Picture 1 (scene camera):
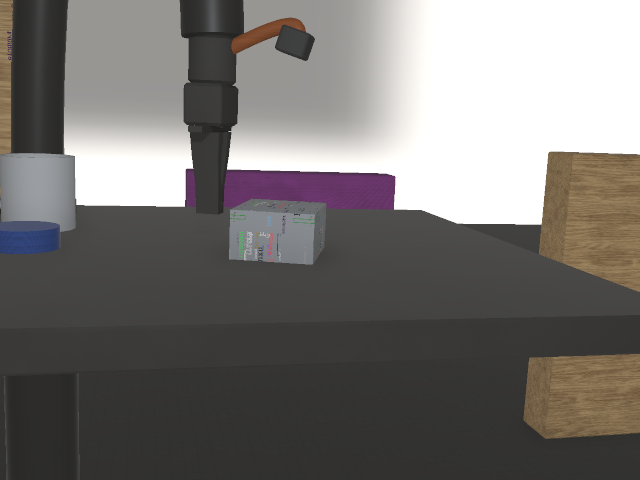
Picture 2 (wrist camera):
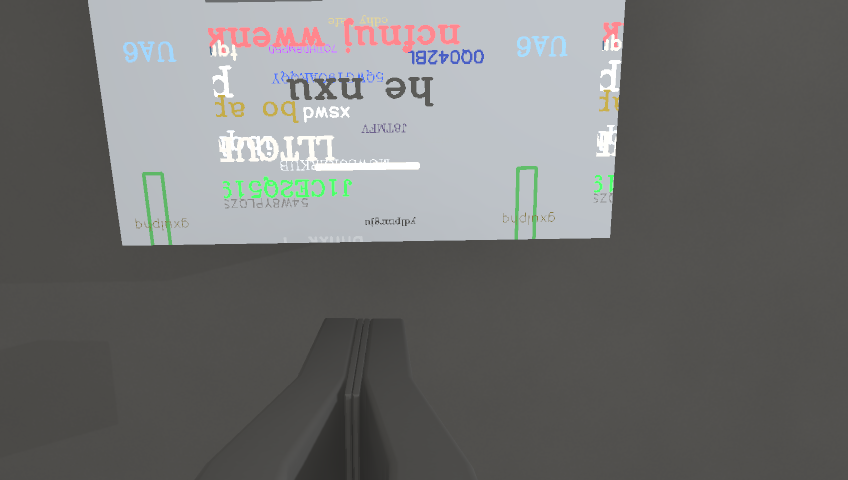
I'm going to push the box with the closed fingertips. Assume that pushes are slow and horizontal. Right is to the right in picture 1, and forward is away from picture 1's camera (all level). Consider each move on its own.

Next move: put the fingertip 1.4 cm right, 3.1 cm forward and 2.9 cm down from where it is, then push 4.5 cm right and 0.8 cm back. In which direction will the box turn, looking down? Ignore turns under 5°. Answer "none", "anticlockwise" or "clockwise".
clockwise

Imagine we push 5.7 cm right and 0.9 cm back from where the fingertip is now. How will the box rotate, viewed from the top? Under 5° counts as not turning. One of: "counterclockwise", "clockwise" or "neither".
neither

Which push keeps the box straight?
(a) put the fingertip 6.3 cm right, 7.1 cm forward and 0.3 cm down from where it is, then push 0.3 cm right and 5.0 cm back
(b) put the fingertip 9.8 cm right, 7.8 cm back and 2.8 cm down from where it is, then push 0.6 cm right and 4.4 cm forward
(a)

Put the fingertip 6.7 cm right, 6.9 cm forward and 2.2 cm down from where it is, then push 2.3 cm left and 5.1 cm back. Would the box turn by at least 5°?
Yes

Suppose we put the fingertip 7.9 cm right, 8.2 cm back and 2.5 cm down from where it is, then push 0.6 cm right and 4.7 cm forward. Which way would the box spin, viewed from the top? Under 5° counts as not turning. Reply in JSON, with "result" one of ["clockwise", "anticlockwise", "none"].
{"result": "anticlockwise"}

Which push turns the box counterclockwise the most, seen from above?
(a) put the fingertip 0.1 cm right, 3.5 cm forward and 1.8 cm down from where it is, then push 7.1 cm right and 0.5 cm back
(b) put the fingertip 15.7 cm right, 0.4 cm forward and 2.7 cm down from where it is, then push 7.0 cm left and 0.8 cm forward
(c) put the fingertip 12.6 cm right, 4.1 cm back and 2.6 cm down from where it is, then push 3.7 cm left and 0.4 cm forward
(b)

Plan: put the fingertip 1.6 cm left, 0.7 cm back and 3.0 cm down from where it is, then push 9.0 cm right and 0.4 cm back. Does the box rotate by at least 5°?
No

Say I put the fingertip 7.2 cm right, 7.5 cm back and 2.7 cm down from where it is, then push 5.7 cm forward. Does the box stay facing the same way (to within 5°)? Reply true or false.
true

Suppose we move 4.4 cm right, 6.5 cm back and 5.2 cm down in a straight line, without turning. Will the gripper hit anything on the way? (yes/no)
yes

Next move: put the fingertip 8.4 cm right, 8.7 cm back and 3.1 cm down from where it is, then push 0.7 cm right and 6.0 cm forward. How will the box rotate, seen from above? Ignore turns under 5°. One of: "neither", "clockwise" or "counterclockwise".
counterclockwise

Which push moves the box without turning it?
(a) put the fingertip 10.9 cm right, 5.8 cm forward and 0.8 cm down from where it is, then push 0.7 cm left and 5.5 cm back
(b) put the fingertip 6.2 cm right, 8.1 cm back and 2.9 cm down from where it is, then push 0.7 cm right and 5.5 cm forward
(b)

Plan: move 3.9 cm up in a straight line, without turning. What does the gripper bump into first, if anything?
Nothing
